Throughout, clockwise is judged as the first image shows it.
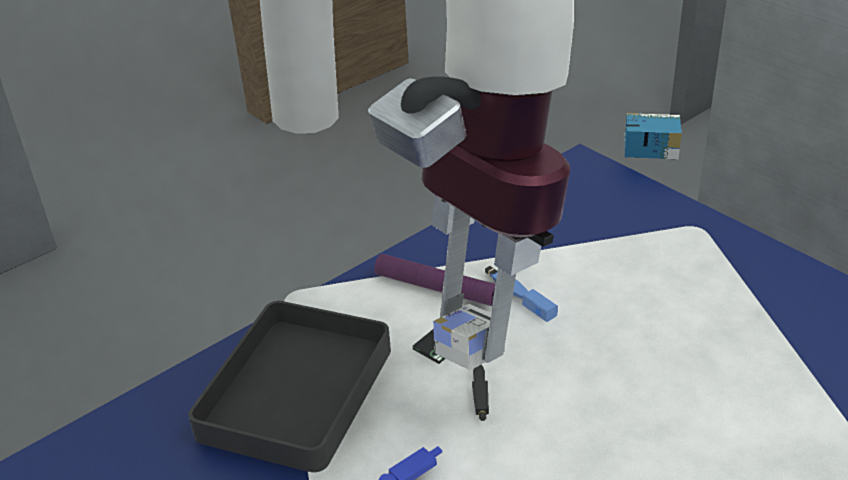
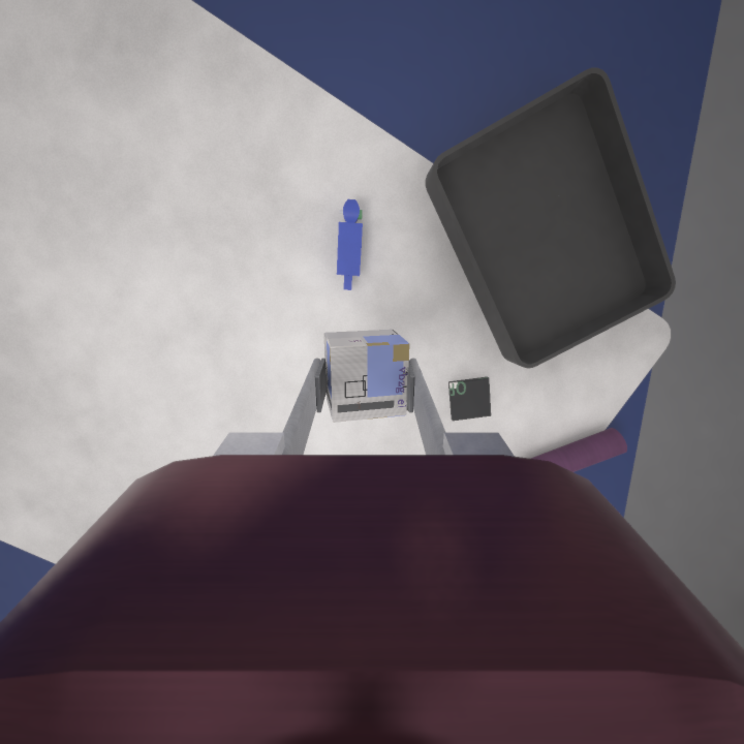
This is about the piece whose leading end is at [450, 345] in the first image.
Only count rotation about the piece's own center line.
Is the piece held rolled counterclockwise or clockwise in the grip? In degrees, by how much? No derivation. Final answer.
counterclockwise, 12°
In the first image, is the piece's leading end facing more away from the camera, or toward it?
toward
